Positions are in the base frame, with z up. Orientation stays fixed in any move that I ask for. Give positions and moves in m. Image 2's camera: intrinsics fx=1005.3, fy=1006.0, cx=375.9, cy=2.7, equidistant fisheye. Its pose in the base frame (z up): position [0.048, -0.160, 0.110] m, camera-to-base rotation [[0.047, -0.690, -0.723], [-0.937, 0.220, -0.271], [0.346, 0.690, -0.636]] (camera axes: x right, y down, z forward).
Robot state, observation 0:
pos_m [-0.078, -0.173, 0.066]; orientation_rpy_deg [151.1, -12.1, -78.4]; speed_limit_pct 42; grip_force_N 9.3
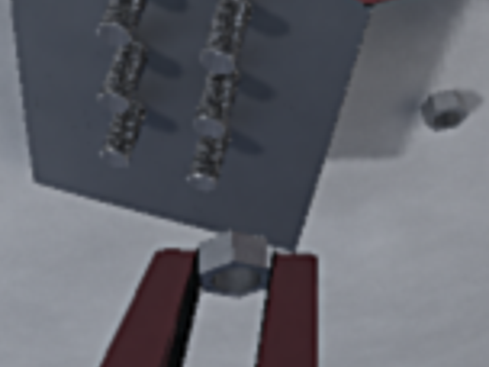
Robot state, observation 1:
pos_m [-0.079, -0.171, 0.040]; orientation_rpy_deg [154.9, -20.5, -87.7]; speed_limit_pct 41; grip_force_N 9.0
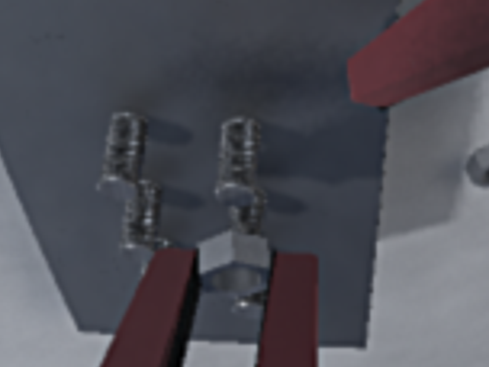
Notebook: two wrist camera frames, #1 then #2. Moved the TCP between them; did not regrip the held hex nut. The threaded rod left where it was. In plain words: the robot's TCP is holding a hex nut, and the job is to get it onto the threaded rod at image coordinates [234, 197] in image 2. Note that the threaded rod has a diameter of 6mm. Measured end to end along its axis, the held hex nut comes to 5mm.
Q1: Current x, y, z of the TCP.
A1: [-0.079, -0.171, 0.040]

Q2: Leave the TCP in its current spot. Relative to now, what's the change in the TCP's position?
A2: [0.000, 0.000, 0.000]

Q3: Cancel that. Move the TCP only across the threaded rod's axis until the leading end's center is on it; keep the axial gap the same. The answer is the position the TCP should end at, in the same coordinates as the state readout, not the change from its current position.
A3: [-0.075, -0.171, 0.040]

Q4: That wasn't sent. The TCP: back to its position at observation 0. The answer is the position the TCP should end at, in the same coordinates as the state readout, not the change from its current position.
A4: [-0.078, -0.173, 0.066]
